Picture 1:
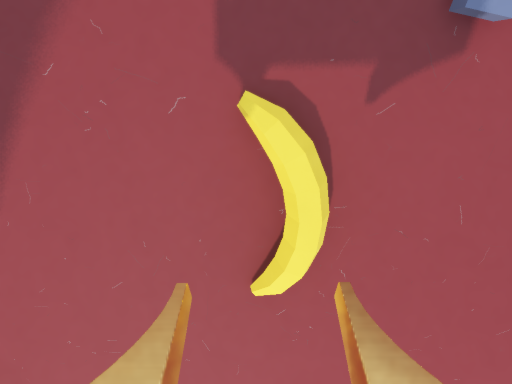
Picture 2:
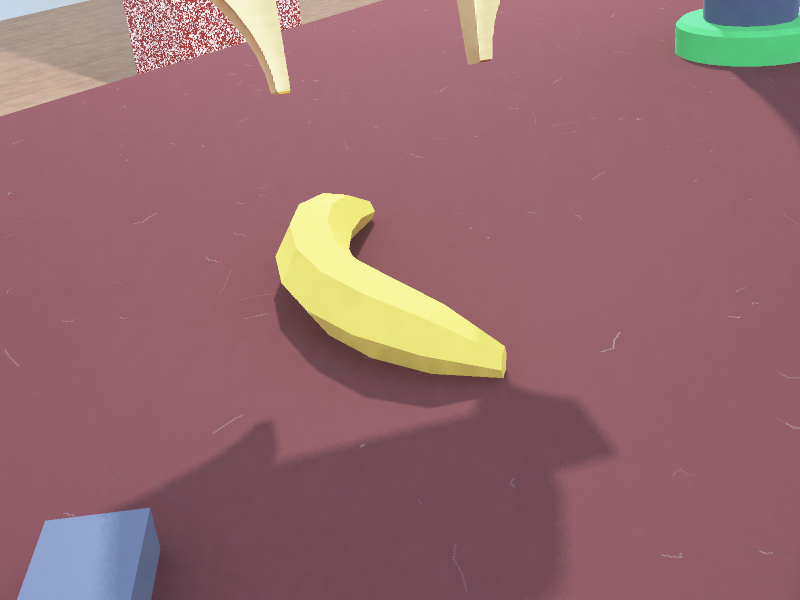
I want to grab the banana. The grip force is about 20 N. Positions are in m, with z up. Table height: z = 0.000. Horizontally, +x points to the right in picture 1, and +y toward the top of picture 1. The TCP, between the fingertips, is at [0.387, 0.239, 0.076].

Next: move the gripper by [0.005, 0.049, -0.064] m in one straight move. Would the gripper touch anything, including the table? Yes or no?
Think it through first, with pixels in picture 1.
Path of the gripper's tip: [262, 289] to [270, 139]
Height above the table: 0.076 m to 0.012 m
Nothing is in the way.
Answer: No

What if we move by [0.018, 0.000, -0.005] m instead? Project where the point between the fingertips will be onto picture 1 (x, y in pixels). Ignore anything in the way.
[303, 282]

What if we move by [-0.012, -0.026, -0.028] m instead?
[241, 287]

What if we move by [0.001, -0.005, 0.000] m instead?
[265, 297]

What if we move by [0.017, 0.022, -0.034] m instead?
[296, 207]
